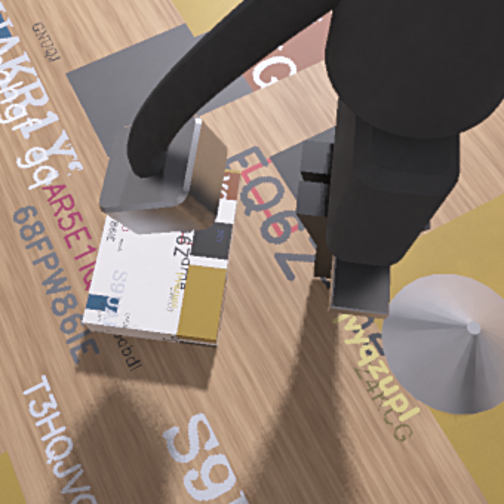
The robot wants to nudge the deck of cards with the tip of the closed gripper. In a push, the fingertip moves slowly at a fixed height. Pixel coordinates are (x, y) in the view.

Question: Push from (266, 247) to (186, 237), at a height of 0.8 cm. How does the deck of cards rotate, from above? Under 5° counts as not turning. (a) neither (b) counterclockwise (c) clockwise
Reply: b
